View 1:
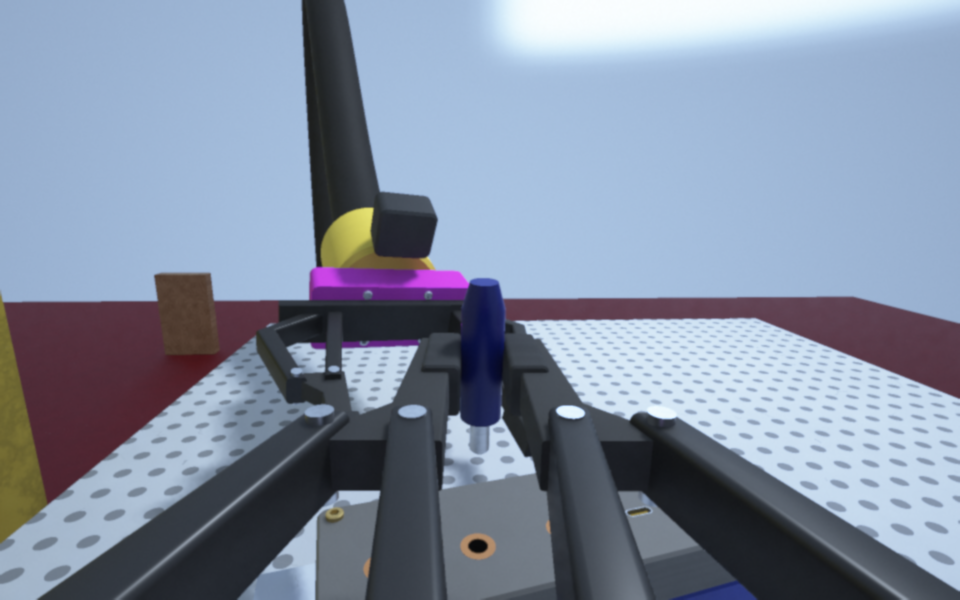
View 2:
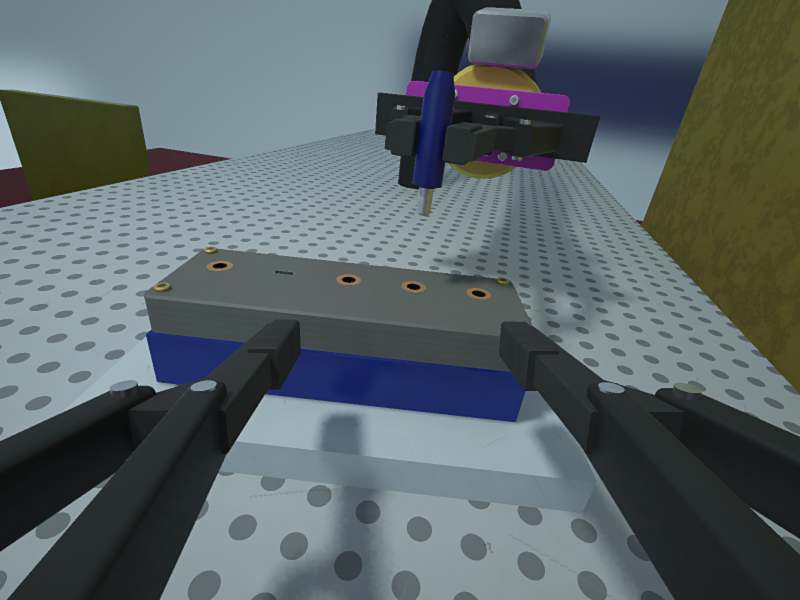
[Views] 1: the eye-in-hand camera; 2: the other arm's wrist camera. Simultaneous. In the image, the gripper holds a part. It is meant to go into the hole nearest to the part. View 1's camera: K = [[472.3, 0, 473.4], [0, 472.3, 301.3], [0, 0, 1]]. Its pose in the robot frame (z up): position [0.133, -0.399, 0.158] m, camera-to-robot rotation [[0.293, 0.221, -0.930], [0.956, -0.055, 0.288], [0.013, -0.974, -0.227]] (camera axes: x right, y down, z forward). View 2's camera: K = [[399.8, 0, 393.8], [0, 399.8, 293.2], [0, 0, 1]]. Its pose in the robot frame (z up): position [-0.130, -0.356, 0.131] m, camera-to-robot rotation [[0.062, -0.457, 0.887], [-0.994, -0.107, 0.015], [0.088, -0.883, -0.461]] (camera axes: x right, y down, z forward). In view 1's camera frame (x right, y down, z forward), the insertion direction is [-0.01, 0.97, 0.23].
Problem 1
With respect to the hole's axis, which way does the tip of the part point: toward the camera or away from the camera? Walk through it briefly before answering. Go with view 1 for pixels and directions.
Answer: If it were straight, the part would be seen about 59° from end-on
It's seen about 54° from end-on
Its back end leans 59 - 54 = 5° toward the camera, so its tip points away from the camera
Answer: away
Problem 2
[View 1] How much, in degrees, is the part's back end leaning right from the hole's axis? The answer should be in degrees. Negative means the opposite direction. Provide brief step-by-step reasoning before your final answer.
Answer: Tip at (479, 450)
30 mm back along its center line: (482, 351)
If it were straight, that would be at (480, 346)
The difference has a component of 1.4 px right
At about 3.87 px/mm, that's 1.4 / 3.87 = 0.4 mm
Its back end leans asin(0.4 / 30) = 1° that way, so its tip points left
Answer: 1
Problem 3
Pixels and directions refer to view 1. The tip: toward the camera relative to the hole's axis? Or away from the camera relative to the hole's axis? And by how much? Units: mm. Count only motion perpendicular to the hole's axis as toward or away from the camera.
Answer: 0.0 mm
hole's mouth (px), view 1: (478, 546)
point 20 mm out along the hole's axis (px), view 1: (479, 485)
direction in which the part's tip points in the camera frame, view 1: [-0.02, 0.95, 0.32]
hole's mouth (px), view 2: (413, 286)
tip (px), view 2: (422, 214)
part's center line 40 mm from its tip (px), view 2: (439, 99)
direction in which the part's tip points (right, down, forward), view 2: [-0.11, 0.92, 0.37]
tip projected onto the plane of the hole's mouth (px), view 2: (413, 286)
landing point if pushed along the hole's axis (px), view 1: (477, 546)
